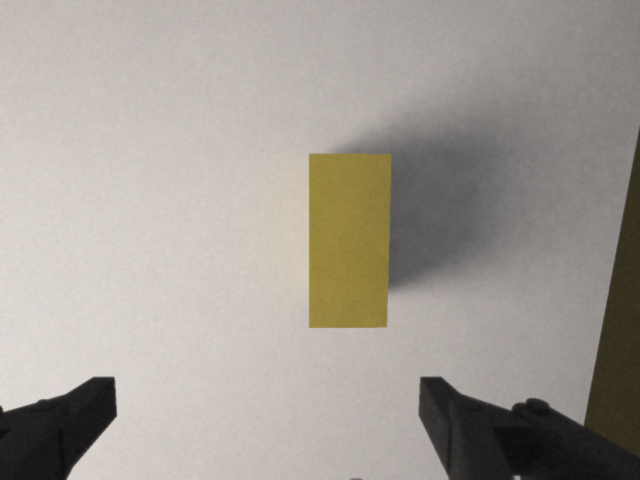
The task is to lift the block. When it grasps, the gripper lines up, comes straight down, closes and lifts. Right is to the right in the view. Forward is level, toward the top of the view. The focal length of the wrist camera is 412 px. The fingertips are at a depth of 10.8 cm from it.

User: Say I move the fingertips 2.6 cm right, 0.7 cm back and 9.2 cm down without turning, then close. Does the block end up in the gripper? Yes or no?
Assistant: Yes
